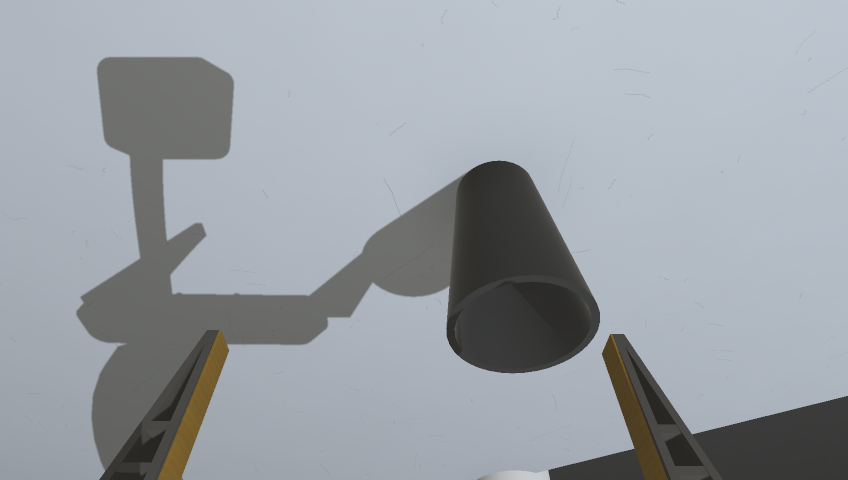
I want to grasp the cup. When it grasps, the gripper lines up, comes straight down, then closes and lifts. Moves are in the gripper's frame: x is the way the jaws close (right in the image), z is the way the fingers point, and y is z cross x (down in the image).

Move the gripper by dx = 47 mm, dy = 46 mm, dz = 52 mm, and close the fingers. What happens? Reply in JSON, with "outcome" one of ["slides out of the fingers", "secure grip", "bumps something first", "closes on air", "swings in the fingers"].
{"outcome": "secure grip"}

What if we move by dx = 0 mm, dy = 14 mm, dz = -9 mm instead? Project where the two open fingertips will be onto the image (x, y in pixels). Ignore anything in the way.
[227, 396] and [602, 399]

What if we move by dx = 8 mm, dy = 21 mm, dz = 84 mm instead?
[314, 217] and [554, 220]

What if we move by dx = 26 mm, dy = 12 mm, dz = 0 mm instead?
[322, 365] and [680, 368]

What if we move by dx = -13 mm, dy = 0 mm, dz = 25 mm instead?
[209, 275] and [542, 279]

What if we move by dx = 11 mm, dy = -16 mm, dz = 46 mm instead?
[289, 199] and [610, 203]

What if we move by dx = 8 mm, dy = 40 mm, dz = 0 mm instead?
[280, 415] and [597, 417]

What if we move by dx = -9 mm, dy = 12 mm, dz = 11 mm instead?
[218, 333] and [558, 336]

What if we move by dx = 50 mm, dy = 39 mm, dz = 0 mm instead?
[406, 414] and [722, 417]
